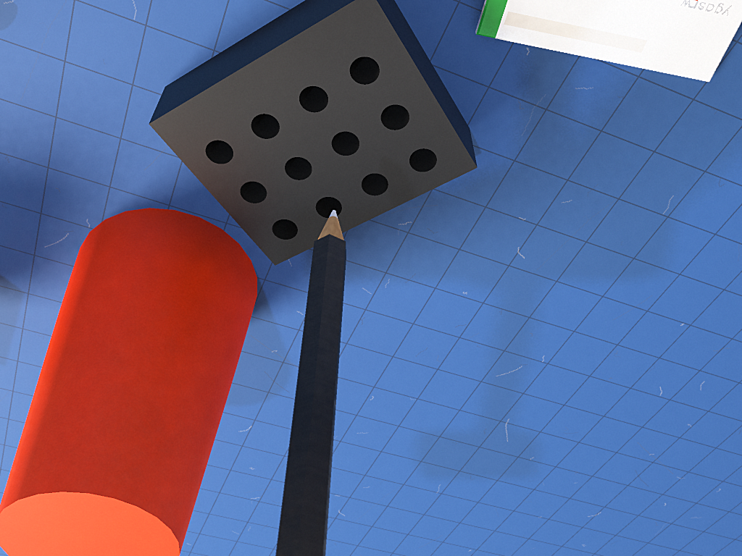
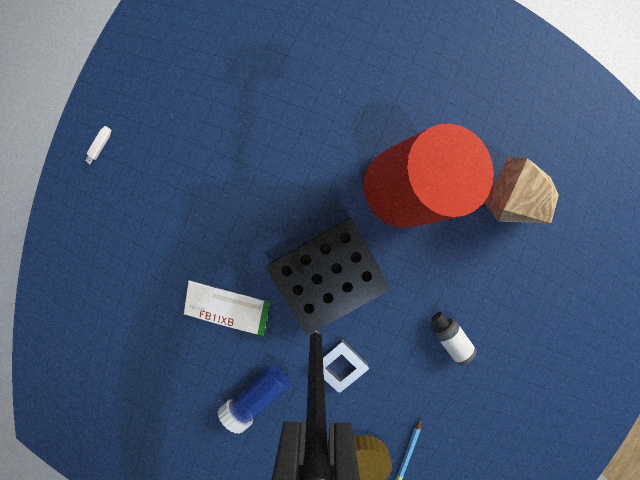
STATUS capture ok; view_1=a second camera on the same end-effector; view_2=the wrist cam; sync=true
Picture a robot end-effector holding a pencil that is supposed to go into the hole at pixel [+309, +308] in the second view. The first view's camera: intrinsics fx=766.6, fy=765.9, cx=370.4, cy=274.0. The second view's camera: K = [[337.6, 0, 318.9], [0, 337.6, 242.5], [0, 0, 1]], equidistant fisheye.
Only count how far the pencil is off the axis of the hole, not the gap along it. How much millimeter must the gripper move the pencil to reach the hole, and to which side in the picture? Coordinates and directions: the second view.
6.3 mm to the left

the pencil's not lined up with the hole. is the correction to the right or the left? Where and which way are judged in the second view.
to the left

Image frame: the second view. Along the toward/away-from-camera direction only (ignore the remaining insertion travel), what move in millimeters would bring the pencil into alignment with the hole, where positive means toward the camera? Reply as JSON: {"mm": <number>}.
{"mm": -4.2}

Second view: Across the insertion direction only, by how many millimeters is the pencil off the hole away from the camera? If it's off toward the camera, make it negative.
-4.2 mm
